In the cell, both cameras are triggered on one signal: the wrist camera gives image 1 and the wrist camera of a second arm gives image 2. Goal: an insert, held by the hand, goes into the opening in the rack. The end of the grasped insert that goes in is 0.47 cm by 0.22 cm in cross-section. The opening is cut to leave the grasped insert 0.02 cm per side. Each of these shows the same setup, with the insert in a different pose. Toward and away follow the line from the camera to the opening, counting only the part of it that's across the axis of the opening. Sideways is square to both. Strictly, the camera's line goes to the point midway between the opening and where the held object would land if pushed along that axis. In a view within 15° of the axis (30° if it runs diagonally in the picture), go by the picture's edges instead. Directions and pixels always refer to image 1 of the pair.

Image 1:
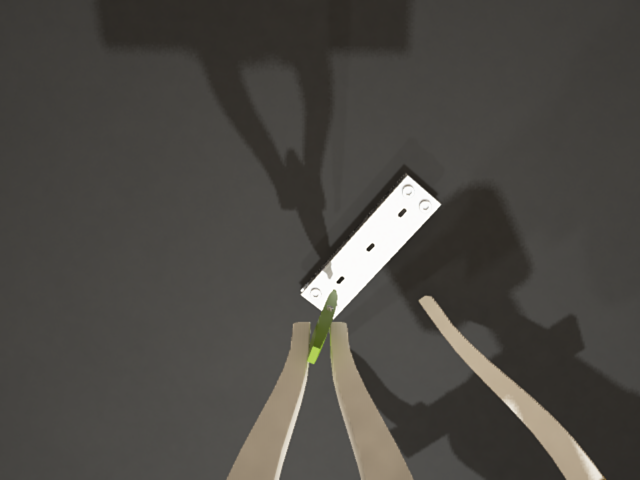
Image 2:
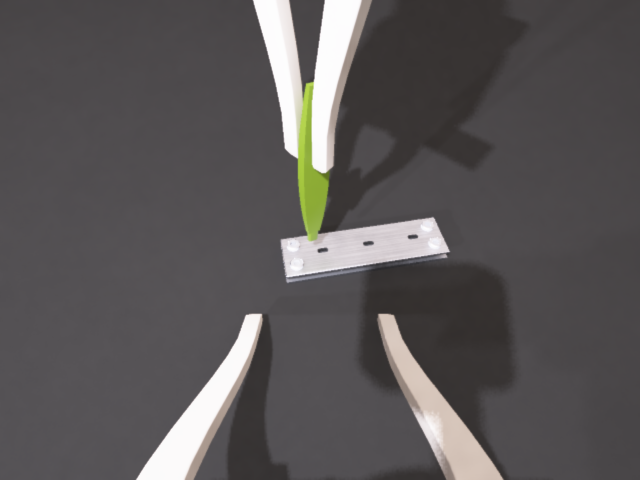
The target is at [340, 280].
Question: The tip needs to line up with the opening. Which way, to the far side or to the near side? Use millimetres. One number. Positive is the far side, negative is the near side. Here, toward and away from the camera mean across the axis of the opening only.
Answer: -2.9
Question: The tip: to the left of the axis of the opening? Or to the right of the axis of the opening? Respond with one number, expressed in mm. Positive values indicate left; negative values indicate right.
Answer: 3.5
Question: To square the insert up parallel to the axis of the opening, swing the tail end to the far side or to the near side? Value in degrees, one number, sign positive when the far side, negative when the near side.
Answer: 9
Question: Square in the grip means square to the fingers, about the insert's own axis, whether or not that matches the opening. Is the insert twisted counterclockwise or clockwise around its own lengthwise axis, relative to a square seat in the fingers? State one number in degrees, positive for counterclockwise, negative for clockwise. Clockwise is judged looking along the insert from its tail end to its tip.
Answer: -21
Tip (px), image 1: [333, 293]
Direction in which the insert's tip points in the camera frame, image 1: [0.12, -0.15, 0.98]

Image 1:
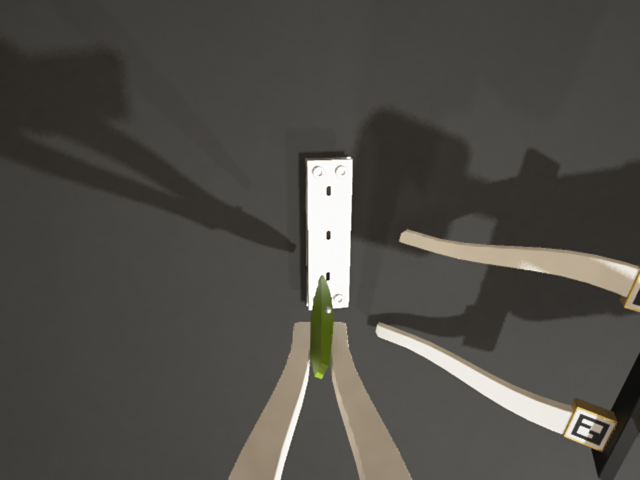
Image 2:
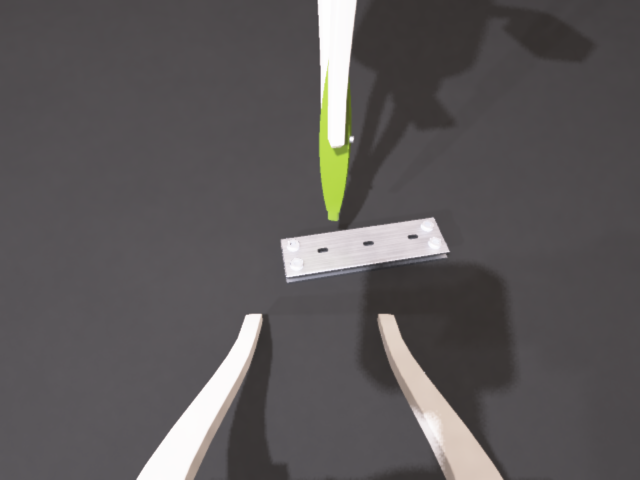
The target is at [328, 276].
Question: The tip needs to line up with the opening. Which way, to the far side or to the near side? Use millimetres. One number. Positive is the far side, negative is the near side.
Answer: 7.5
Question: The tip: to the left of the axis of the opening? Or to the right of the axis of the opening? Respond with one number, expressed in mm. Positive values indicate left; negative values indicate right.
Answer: 3.5
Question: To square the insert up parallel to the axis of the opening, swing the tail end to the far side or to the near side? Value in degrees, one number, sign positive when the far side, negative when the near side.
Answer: 5
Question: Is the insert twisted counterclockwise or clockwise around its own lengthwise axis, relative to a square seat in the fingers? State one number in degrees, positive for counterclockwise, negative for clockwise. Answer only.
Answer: -24
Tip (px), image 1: [321, 279]
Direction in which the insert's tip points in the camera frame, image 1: [0.00, -0.33, 0.94]

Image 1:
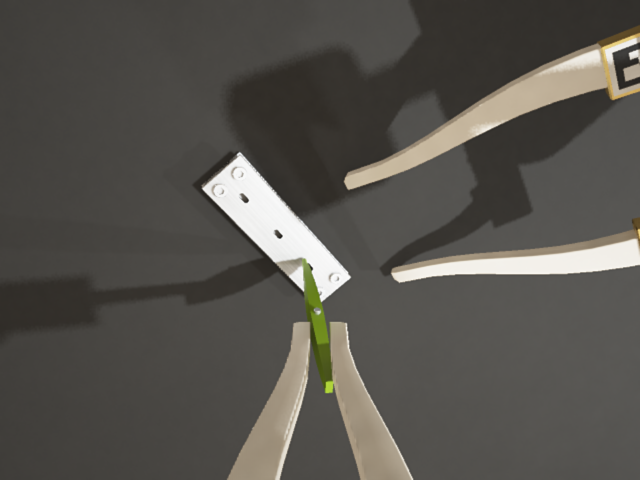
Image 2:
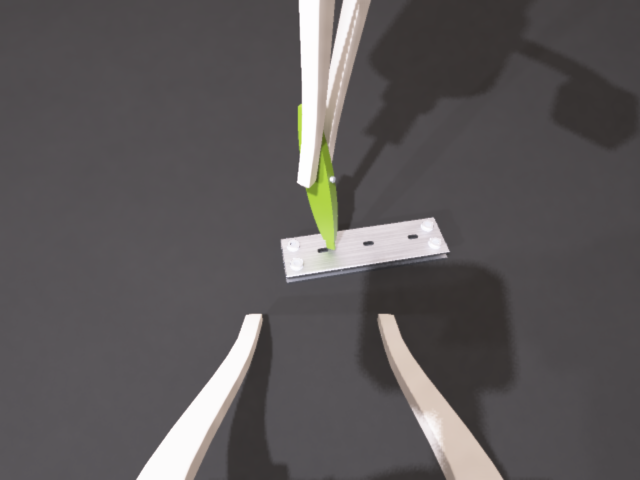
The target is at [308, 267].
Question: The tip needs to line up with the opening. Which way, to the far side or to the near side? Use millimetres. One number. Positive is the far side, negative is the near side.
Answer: 3.8
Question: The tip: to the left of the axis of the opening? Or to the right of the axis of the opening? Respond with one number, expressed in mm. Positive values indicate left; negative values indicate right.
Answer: 1.0
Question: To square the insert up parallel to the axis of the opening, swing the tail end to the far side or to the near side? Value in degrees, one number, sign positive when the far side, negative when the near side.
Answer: -10
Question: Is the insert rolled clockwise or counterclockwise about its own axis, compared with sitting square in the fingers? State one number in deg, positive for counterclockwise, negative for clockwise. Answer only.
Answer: -2
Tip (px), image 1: [304, 262]
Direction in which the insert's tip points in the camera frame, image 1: [-0.15, -0.53, 0.83]

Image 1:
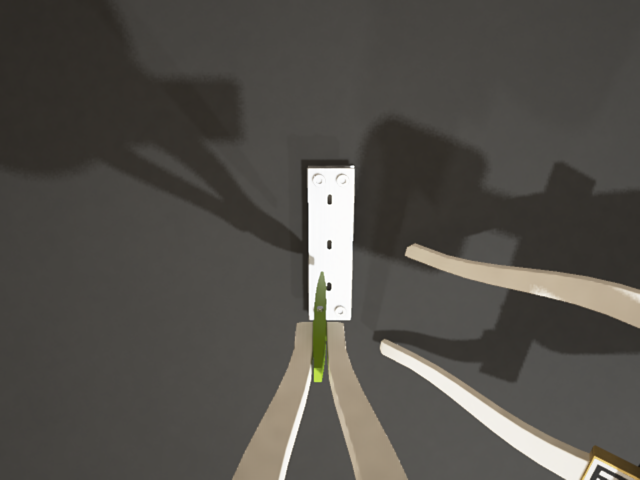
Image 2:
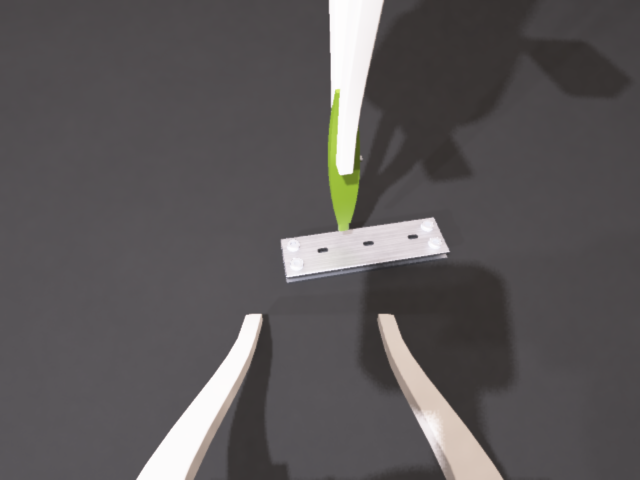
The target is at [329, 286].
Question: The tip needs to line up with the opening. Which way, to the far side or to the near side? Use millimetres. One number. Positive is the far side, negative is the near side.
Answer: 10.1
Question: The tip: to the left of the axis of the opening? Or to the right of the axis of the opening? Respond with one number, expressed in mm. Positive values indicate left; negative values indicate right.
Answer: 3.1
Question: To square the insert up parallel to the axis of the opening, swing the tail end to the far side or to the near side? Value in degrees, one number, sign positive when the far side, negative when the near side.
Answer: -3
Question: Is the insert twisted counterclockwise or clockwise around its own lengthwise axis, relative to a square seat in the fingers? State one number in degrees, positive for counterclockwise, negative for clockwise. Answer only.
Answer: 0
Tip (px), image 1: [322, 275]
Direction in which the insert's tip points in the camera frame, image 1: [0.02, -0.37, 0.93]

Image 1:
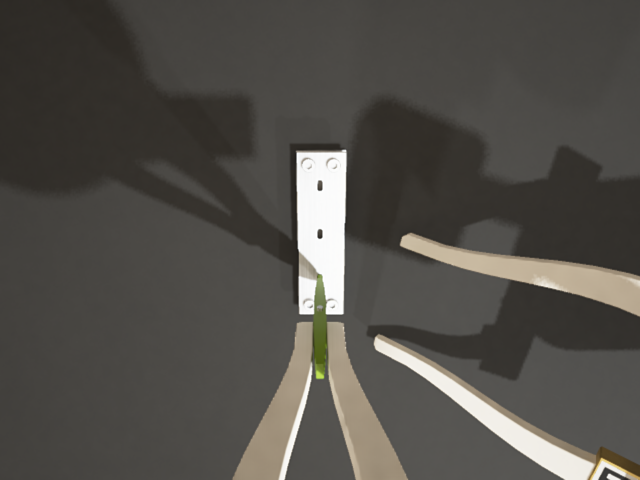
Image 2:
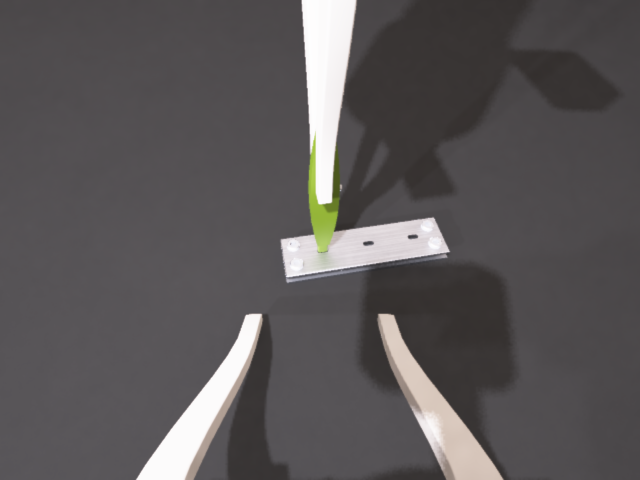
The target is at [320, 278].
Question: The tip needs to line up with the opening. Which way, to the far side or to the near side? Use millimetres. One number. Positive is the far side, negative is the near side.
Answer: 0.0
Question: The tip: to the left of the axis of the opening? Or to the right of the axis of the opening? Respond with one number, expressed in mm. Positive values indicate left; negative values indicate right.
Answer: 0.0
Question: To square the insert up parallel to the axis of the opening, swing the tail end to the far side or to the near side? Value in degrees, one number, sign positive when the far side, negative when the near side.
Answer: 0
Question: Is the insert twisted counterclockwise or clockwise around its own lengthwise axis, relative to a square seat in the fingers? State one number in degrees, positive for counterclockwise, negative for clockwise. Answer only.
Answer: 0
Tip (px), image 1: [320, 279]
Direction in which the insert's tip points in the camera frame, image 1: [0.00, -0.33, 0.94]
